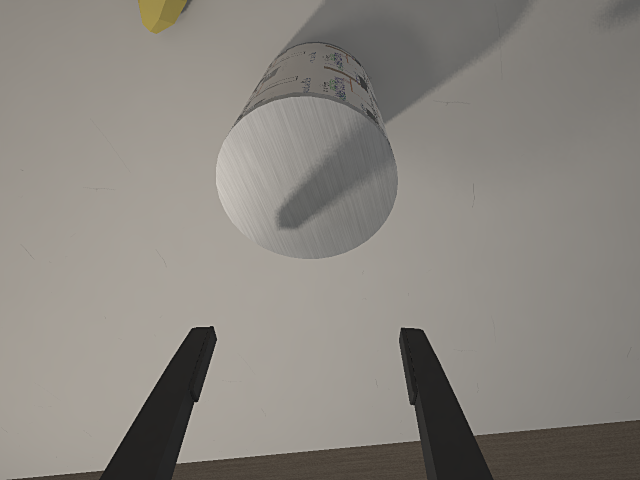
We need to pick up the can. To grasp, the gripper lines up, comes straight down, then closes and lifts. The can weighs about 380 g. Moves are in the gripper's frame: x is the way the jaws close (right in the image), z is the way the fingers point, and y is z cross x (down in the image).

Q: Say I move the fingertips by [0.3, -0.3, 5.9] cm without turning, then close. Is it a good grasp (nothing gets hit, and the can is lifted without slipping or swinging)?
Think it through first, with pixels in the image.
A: Open fingertips: [248, 236] and [388, 235]
Their height above the table: 9.2 cm
Way in: clear.
The fingers overlap it by 1.8 cm from their tips.
They only catch its edge, so the first finger pushes it aside.
Answer: No.
